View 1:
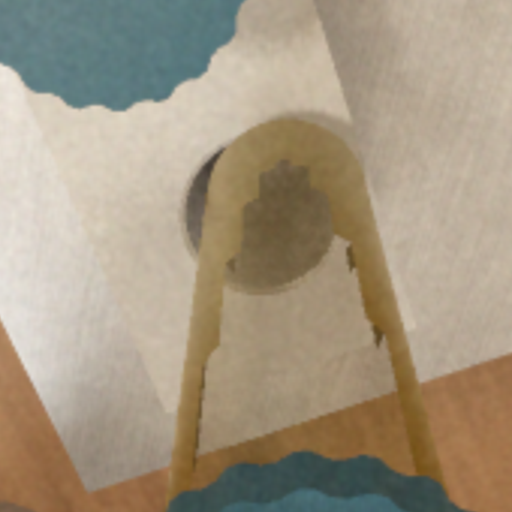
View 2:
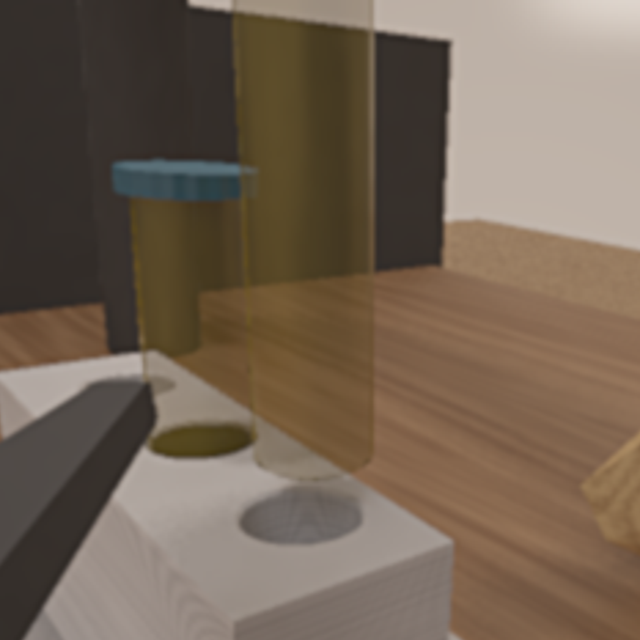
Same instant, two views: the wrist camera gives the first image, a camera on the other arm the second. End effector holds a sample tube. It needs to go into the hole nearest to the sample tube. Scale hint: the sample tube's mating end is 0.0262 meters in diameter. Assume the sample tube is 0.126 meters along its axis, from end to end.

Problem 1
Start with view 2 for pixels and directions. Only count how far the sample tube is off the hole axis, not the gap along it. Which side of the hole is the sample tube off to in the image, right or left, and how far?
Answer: Right, 2.9 mm
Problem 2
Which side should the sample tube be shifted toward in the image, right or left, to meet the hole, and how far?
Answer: Left, 2.9 mm
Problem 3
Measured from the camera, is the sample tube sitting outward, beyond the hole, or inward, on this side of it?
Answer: Outward
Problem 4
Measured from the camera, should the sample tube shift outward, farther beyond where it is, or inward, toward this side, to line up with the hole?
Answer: Inward
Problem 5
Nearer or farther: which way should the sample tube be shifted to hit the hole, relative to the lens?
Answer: Nearer
